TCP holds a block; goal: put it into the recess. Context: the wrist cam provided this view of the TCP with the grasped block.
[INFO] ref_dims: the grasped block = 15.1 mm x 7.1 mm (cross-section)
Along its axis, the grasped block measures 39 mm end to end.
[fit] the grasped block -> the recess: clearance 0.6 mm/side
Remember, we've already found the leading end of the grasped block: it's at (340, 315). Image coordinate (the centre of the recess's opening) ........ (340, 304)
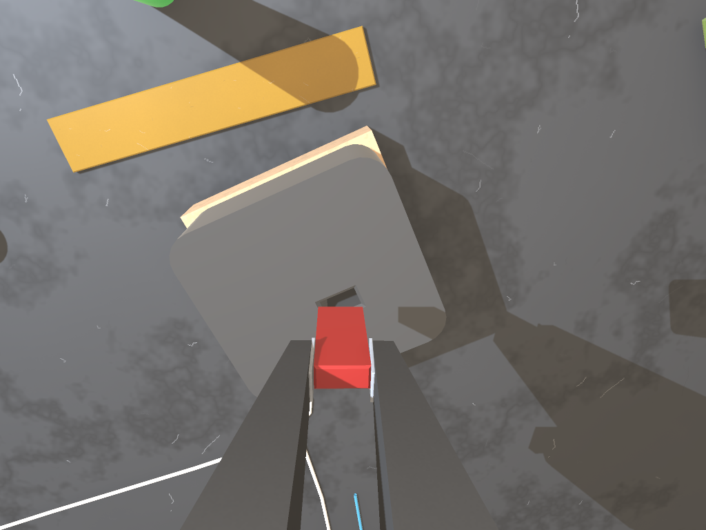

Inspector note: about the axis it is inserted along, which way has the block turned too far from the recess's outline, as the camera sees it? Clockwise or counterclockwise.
clockwise
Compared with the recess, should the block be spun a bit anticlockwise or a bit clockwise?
anticlockwise
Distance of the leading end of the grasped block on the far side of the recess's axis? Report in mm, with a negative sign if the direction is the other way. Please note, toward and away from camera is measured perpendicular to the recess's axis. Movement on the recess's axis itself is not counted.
-16
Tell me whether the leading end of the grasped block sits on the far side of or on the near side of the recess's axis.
near side
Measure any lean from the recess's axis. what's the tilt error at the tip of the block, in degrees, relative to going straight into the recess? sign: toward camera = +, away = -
-3.2°
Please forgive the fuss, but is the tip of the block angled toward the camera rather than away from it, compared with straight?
No
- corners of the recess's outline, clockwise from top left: (319, 303), (354, 289), (361, 305), (327, 319)
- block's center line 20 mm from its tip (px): (341, 343)
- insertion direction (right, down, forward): [-0.06, -0.37, 0.93]
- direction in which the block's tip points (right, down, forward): [-0.04, -0.32, 0.95]
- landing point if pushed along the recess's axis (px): (337, 270)
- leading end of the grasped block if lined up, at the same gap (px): (344, 355)
